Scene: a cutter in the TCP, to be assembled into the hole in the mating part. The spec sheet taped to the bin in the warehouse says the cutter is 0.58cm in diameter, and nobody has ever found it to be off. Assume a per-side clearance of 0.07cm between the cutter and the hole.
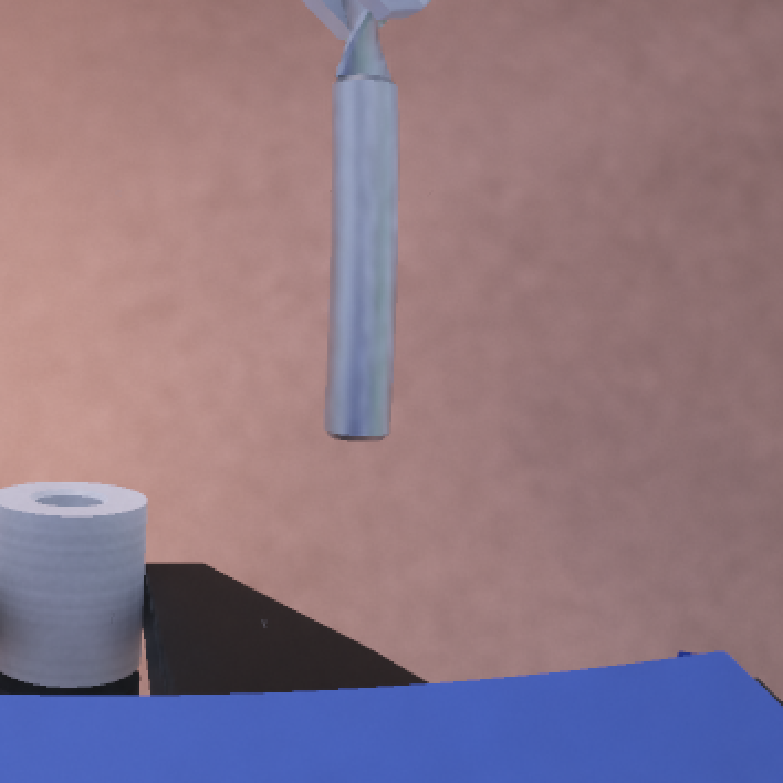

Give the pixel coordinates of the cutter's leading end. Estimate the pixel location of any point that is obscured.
(356, 437)
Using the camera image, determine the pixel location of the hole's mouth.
(69, 497)
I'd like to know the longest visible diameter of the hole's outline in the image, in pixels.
69 px
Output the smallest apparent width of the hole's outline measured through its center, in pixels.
15 px
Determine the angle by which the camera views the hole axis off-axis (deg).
77°
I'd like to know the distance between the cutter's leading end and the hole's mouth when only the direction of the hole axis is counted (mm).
9.8 mm
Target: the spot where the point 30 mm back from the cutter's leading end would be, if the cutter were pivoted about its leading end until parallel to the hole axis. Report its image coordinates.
(364, 84)
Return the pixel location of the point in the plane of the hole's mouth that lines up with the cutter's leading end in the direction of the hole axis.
(348, 548)
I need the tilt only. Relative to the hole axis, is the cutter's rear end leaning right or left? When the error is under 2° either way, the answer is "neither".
neither
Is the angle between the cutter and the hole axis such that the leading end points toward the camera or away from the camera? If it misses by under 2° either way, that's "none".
none
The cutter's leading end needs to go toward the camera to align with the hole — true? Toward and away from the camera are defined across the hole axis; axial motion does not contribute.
no
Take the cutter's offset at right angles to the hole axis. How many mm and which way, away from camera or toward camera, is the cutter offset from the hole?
15.9 mm toward the camera.
